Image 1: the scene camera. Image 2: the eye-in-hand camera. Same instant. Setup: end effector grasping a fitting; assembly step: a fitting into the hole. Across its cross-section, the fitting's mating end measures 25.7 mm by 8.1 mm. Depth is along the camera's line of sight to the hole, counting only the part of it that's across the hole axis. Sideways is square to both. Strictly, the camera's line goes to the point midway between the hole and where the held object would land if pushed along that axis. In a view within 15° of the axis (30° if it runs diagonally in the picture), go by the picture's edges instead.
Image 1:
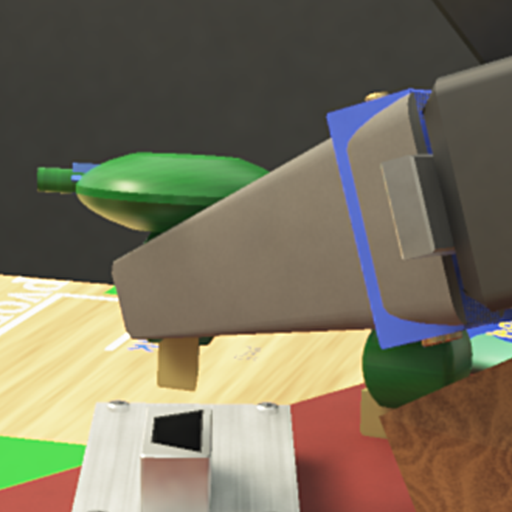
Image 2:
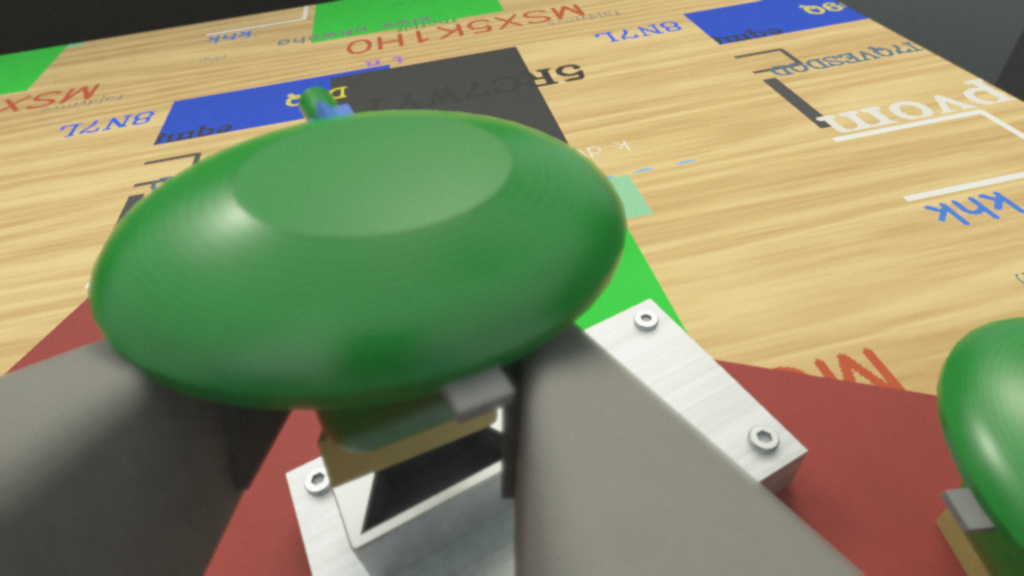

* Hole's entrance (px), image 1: [177, 430]
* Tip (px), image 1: [177, 382]
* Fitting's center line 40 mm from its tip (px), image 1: [185, 186]
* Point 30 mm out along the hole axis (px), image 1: [178, 289]
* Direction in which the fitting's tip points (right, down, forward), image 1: [-0.05, 0.99, 0.15]
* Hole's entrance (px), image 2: [436, 463]
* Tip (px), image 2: [409, 434]
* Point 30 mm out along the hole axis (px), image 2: [394, 347]
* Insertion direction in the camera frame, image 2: [0.09, 0.71, 0.70]
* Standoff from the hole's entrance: 10.9 mm
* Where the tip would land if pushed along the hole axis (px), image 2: [423, 469]
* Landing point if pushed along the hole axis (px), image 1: [177, 433]

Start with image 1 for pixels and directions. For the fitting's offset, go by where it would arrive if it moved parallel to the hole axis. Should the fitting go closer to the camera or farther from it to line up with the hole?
Farther

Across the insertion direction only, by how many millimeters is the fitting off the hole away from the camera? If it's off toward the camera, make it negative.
-2.3 mm

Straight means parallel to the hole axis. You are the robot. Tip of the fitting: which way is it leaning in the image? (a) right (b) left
b

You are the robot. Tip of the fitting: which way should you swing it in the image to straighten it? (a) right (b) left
a

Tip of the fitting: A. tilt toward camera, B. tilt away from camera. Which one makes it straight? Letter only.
B
